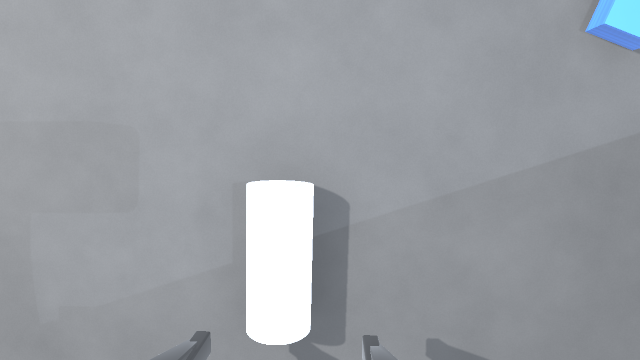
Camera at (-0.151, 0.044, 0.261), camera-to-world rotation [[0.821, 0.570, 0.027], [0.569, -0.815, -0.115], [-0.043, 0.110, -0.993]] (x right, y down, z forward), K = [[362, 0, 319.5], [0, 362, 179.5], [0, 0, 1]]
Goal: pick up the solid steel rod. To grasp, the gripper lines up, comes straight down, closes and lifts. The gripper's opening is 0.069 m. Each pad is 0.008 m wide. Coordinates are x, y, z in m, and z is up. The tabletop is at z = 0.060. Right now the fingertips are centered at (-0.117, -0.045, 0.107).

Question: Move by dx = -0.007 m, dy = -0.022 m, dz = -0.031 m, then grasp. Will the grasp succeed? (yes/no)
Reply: no

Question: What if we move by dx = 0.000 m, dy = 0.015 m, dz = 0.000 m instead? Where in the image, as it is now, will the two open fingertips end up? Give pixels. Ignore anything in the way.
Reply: (228, 316) and (381, 320)

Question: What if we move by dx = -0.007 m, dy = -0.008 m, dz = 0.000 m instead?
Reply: (189, 347) and (339, 351)

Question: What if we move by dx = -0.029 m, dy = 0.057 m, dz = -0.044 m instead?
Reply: (249, 191) and (372, 192)

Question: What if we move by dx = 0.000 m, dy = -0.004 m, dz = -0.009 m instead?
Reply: (212, 338) and (355, 342)
